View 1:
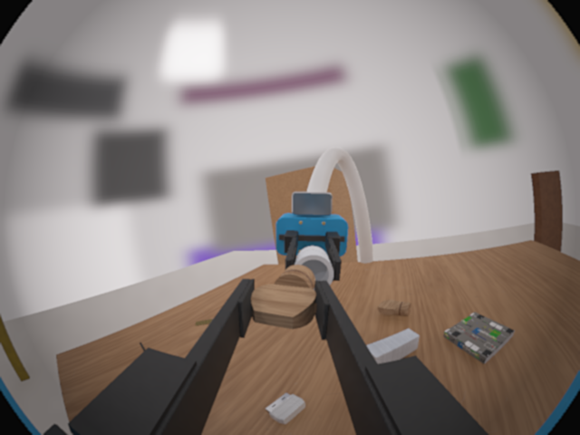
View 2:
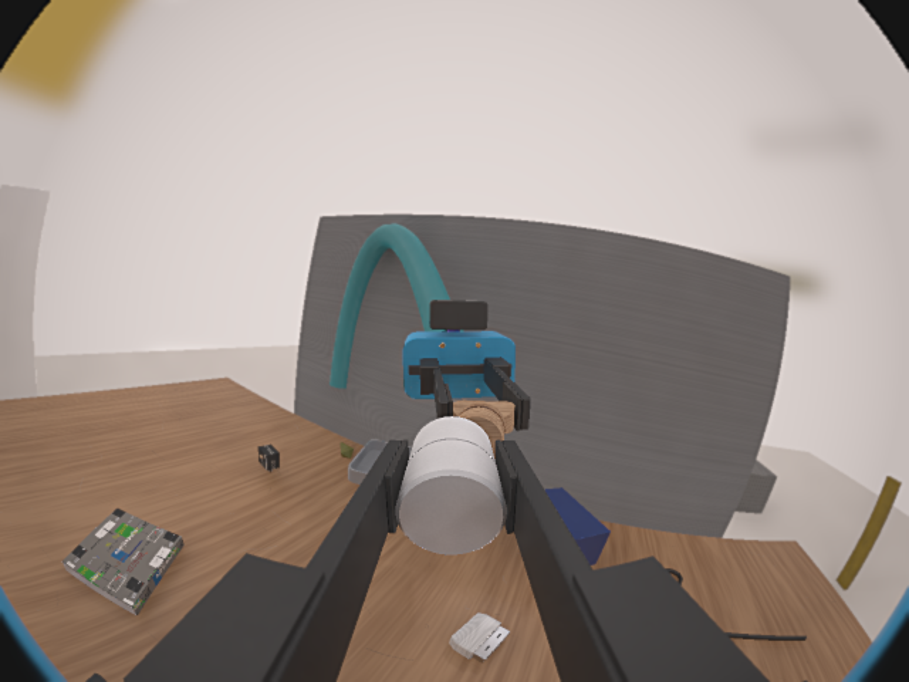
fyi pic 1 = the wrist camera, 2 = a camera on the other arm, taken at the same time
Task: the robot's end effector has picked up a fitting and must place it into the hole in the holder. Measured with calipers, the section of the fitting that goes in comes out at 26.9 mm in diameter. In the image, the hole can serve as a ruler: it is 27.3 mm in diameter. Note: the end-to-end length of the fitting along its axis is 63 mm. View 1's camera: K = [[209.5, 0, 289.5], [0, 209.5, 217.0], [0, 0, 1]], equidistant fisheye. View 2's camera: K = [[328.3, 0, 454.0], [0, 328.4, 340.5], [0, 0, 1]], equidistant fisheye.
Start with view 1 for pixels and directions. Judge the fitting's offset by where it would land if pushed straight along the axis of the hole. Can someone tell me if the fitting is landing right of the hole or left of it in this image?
It's landing left of it.
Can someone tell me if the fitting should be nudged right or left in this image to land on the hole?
It should be nudged right.
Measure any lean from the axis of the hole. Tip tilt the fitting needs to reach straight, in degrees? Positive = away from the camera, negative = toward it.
+2°
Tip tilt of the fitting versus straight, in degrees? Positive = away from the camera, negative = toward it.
-2°
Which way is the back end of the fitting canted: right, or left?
It's canted left.
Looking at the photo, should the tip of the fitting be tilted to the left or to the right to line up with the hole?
To the left.
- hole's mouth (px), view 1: [313, 274]
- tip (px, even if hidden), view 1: [298, 280]
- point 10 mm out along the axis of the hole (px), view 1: [313, 278]
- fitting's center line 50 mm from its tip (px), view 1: [280, 309]
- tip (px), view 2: [476, 441]
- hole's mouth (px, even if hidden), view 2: [452, 453]
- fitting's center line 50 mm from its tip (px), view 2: [484, 412]
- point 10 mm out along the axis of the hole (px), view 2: [452, 444]
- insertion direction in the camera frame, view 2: [0.00, 0.12, -0.99]
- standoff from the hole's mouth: 0.0141 m
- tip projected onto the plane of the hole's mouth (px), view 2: [478, 454]
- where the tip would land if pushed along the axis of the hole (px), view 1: [299, 275]
